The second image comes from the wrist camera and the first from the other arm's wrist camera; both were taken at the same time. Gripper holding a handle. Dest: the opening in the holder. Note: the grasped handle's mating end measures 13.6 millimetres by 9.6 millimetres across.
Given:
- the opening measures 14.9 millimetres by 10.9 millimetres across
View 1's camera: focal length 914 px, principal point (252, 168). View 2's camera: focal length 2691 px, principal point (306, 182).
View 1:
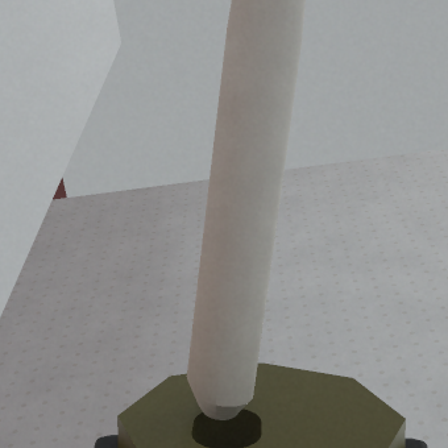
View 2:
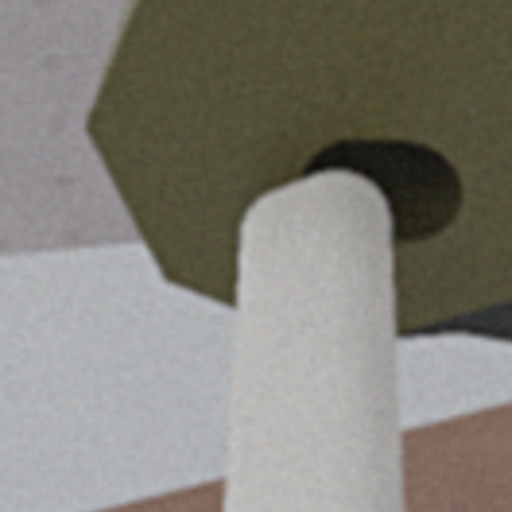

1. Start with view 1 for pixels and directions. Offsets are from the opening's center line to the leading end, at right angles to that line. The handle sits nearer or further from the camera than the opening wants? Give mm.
Further, 6.1 mm.
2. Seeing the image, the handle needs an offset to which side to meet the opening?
The right
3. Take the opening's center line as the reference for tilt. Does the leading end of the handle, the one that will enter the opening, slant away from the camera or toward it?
away
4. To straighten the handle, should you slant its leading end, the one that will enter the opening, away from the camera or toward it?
toward
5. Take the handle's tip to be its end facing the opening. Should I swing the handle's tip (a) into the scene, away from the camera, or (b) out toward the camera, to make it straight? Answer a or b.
b
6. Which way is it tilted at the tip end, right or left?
left
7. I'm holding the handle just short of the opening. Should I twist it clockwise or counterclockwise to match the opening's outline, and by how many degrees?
Clockwise, 23 degrees.
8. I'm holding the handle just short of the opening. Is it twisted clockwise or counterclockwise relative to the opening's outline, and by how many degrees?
Counterclockwise, 23 degrees.
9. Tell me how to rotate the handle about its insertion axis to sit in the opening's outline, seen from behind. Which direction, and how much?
Clockwise, 23 degrees
